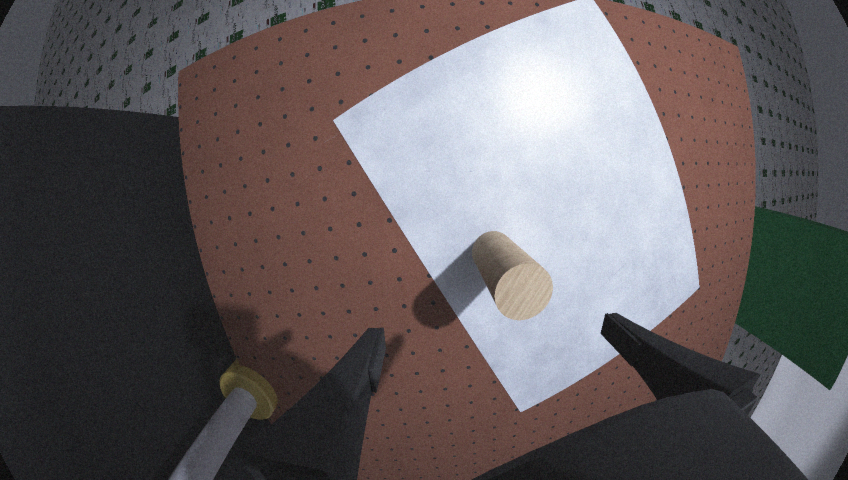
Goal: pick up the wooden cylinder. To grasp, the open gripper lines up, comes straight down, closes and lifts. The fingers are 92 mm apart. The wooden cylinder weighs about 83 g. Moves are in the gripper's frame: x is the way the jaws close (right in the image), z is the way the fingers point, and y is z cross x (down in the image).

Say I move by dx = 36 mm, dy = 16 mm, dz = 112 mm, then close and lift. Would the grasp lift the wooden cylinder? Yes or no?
Yes

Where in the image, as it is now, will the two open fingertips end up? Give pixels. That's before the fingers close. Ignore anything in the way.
(453, 274) and (564, 270)

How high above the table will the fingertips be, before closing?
67 mm

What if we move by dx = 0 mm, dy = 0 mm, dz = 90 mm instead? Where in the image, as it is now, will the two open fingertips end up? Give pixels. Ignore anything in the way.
(402, 265) and (535, 261)

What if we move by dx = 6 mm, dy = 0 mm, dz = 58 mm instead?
(407, 283) and (561, 277)

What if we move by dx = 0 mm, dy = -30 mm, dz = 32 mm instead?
(389, 243) and (578, 239)

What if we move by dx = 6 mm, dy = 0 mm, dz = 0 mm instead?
(401, 338) and (613, 321)

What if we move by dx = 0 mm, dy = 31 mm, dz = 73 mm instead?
(402, 317) and (538, 312)

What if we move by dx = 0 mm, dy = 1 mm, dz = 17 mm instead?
(390, 320) and (584, 309)

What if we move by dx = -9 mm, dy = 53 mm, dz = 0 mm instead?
(376, 426) and (560, 413)
